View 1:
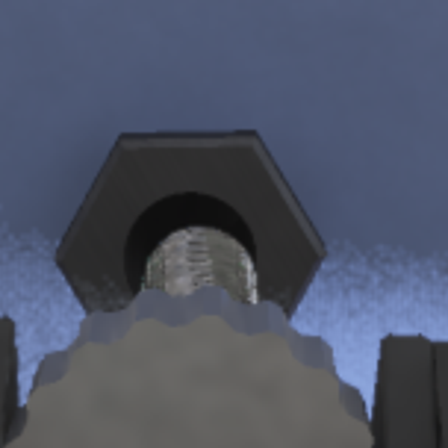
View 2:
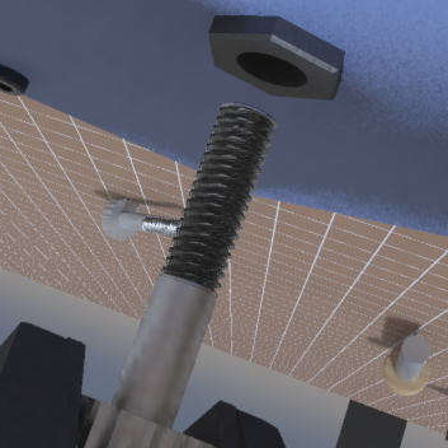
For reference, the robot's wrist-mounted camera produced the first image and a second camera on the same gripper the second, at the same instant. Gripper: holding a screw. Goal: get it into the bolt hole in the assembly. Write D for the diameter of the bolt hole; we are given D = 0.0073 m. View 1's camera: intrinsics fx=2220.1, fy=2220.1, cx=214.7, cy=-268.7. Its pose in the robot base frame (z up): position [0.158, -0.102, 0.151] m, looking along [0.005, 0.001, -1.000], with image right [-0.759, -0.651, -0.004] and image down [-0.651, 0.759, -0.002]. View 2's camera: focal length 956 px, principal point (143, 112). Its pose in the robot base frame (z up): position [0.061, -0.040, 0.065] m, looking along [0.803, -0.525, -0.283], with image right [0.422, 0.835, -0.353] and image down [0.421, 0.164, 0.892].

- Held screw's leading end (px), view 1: (200, 281)
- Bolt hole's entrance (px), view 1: (190, 258)
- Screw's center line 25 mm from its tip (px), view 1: (193, 432)
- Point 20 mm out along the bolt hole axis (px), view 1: (183, 362)
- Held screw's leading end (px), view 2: (249, 114)
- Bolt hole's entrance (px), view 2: (271, 70)
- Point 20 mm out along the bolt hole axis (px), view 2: (203, 260)
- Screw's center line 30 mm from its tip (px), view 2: (140, 419)
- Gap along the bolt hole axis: 5 mm
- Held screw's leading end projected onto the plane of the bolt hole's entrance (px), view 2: (266, 67)
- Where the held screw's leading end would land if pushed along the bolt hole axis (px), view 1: (201, 258)

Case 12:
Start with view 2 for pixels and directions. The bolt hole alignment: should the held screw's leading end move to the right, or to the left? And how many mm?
Right, 1 mm

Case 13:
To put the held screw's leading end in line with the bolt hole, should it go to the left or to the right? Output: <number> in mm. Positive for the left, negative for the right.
-1

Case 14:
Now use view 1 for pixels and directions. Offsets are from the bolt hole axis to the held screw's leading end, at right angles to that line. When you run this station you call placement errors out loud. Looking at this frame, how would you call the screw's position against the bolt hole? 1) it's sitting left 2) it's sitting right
2

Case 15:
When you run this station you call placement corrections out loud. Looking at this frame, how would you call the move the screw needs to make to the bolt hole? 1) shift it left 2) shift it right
1
